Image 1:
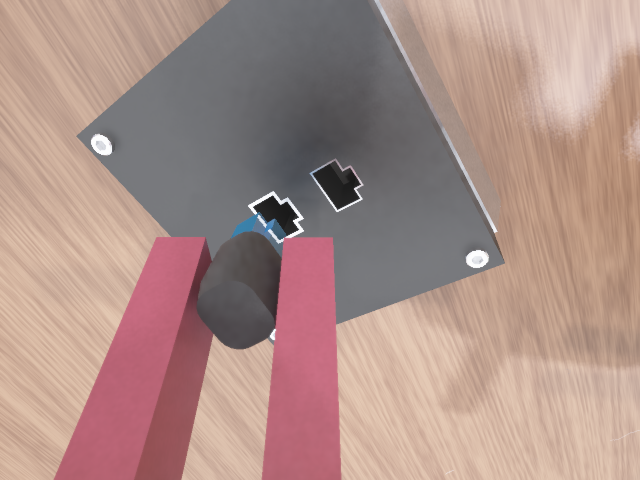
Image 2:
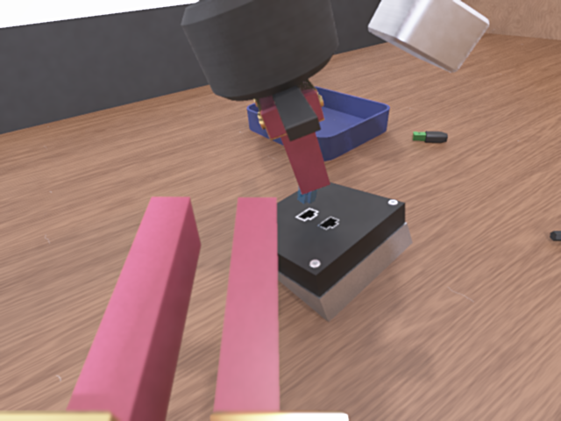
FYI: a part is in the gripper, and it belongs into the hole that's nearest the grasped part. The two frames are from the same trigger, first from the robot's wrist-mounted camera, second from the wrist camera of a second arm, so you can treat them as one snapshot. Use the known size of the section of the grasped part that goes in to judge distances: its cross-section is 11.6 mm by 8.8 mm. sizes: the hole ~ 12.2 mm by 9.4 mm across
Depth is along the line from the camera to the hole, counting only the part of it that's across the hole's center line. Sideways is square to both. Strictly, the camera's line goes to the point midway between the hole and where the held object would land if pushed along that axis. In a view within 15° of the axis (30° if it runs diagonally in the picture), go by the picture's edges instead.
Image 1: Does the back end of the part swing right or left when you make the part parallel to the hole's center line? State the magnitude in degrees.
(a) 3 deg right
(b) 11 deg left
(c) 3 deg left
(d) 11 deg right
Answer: c
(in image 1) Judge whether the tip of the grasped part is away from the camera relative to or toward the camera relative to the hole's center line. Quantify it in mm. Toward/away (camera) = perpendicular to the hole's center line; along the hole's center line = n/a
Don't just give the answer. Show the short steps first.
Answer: Image 1: tip at (262, 237), hole at (276, 218)
Image 2: tip at (306, 198), hole at (307, 214)
Let g be the gap along the axis, d the offset away from image 1's camera, and s the offset to the right in image 1
s ≈ -1.1 mm
In image 1 it looks 5.6 mm out along the axis: 0.57 g + 0.82 d + 0.01 s = 5.6
In image 2 it looks 10.4 mm out along the axis: 0.85 g + 0.17 d - 0.49 s = 10.4
Solving: g = 11.9 mm, d = -1.4 mm
=> toward, 1.4 mm
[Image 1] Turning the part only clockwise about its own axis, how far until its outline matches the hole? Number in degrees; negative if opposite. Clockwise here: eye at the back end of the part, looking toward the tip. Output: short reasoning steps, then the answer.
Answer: Across its tip, its midline runs from (248, 218) to (275, 255)
Matched to the hole, that would run from (247, 218) to (275, 255)
So it's rolled about 2° clockwise
=> -2
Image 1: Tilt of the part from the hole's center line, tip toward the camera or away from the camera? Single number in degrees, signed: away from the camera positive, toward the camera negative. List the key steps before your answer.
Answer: If it were straight, the part would be seen about 38° from end-on
It's seen about 24° from end-on
Its back end leans 38 - 24 = 14° toward the camera, so its tip points away from the camera
=> 14
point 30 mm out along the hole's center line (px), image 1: (241, 291)
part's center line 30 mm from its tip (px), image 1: (240, 302)
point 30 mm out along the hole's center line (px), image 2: (300, 175)
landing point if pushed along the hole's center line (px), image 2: (309, 213)
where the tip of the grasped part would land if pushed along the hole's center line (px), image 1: (274, 213)
